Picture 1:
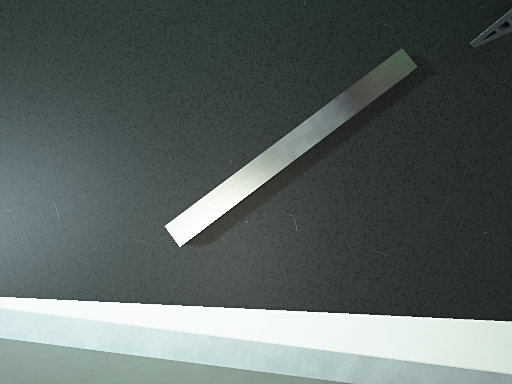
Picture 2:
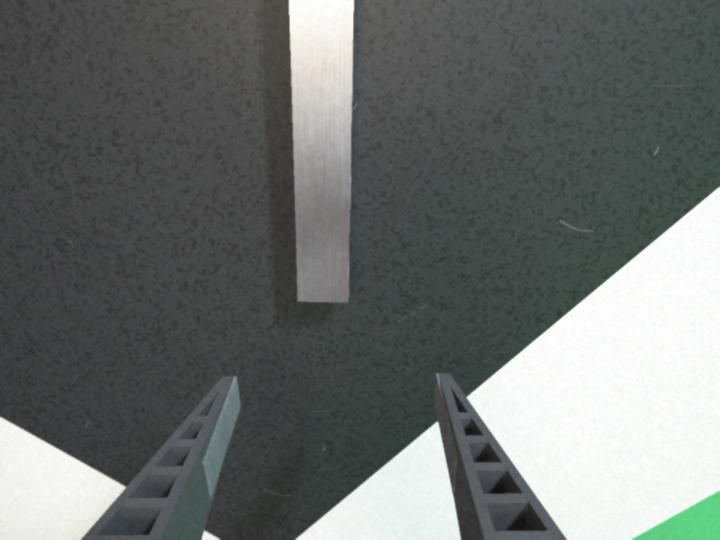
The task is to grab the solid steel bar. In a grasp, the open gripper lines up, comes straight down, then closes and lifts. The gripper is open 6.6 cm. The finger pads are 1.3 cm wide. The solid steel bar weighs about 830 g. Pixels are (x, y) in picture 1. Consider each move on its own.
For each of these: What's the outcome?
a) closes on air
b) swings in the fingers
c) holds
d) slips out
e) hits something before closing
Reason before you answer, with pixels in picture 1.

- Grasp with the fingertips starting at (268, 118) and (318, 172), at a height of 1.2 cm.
Way in: clear.
The fingers overlap it by 0.6 cm from their tips.
Width at the pads: 2.2 cm
Once gripped, the pads press on it about 5° from head-on.
Weight: about 830 g
Center of mass: (292, 147), 0.1 cm horizontally from the middle of where it's gripped
The pads can hold that.
Answer: c

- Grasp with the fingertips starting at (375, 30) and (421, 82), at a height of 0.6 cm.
Way in: clear.
The fingers overlap it by 1.2 cm from their tips.
Width at the pads: 2.2 cm
Once gripped, the pads press on it head-on.
Weight: about 830 g
Center of mass: (292, 147), 13.2 cm horizontally from the middle of where it's gripped
That's more twist than the pads can resist.
Answer: b

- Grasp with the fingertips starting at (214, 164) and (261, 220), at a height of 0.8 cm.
Way in: clear.
The fingers overlap it by 1.0 cm from their tips.
Width at the pads: 2.2 cm
Once gripped, the pads press on it head-on.
Weight: about 830 g
Center of mass: (292, 147), 6.4 cm horizontally from the middle of where it's gripped
That's more twist than the pads can resist.
Answer: b

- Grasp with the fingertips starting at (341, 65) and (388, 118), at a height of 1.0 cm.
Way in: clear.
The fingers overlap it by 0.8 cm from their tips.
Width at the pads: 2.2 cm
Once gripped, the pads press on it head-on.
Weight: about 830 g
Center of mass: (292, 147), 8.5 cm horizontally from the middle of where it's gripped
That's more twist than the pads can resist.
Answer: b

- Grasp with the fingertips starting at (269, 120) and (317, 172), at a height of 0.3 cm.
Way in: clear.
The fingers overlap it by 1.6 cm from their tips.
Width at the pads: 2.2 cm
Once gripped, the pads press on it about 5° from head-on.
Weight: about 830 g
Center of mass: (292, 147), 0.2 cm horizontally from the middle of where it's gripped
The pads can hold that.
Answer: c

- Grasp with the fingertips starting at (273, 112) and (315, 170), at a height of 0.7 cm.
Way in: clear.
The fingers overlap it by 1.1 cm from their tips.
Width at the pads: 2.2 cm
Once gripped, the pads press on it head-on.
Weight: about 830 g
Center of mass: (292, 147), 0.5 cm horizontally from the middle of where it's gripped
The pads can hold that.
Answer: c
